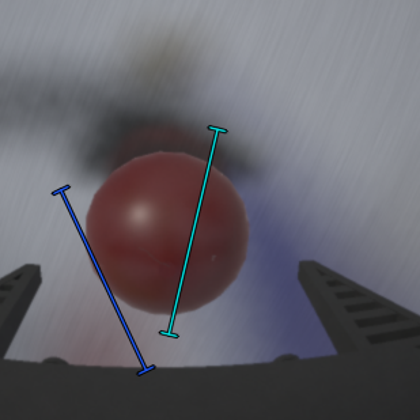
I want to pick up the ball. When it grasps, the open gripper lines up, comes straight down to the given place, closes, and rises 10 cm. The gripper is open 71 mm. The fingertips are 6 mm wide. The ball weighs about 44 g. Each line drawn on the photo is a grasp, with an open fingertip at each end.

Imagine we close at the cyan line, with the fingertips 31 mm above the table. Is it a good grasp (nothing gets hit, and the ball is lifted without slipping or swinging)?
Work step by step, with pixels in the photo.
Open fingertips: (168, 334) and (217, 129)
Way in: clear.
The fingers overlap it by 20 mm from their tips.
Width at the pads: 48 mm
Once gripped, the pads press on it about 15° from head-on.
Weight: about 44 g
Center of mass: (167, 233), 7 mm horizontally from the middle of where it's gripped
The pads can hold that.
Answer: Yes.
